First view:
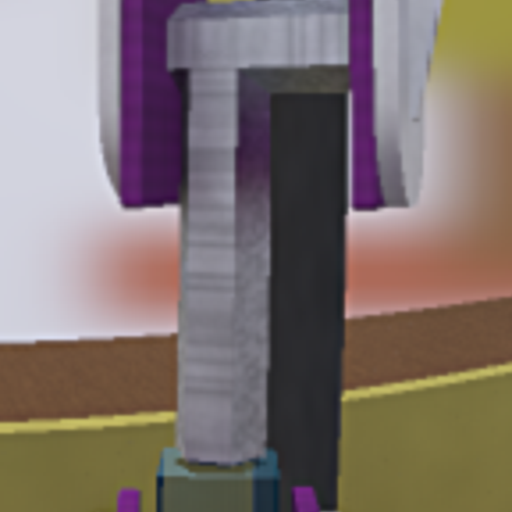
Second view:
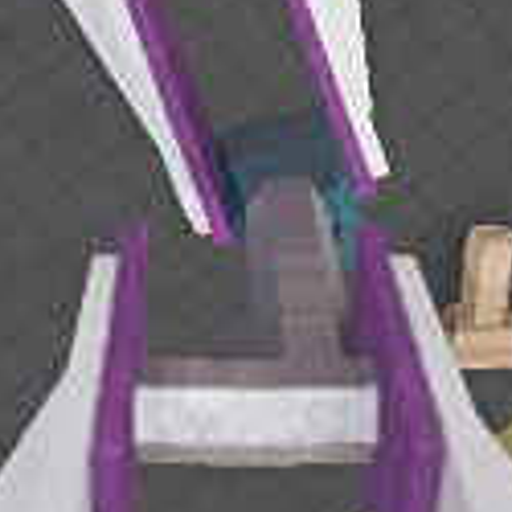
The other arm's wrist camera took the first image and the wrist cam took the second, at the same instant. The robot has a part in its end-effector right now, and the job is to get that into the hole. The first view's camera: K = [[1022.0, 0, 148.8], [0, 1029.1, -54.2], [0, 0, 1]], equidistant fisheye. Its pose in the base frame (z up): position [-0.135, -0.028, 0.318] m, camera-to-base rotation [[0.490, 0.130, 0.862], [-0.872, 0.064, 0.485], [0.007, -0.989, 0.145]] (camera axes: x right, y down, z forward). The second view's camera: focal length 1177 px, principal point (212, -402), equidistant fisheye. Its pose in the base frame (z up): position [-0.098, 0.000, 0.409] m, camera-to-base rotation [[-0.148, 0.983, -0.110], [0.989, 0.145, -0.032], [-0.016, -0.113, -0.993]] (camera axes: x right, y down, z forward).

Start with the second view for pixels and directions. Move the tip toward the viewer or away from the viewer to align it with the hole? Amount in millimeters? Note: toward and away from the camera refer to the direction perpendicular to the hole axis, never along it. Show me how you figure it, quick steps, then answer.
The second view: tip at (286, 206), hole at (300, 241)
The first view: tip at (220, 456), hole at (218, 462)
Let g be the gap along the axis, d the offset away from the second view's camera, and s the offset to the right in the second view
s ≈ -1.0 mm
In the second view it looks -4.2 mm out along the axis: 0.48 g + 0.88 d + 0.01 s = -4.2
In the first view it looks 0.6 mm out along the axis: 0.96 g + 0.28 d + 0.04 s = 0.6
Solving: g = 2.4 mm, d = -6.1 mm
Answer: away, 6.1 mm
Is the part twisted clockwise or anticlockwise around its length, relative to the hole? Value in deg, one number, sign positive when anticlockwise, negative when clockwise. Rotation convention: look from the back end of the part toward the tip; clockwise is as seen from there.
-18
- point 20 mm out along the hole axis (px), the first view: (222, 277)
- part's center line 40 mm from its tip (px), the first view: (225, 54)
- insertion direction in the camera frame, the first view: [-0.01, 0.98, -0.21]
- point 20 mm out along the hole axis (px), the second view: (314, 330)
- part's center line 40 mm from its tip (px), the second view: (313, 407)
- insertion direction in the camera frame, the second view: [0.00, 0.05, 1.00]
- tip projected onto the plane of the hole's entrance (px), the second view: (285, 197)
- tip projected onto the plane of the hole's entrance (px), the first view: (219, 479)
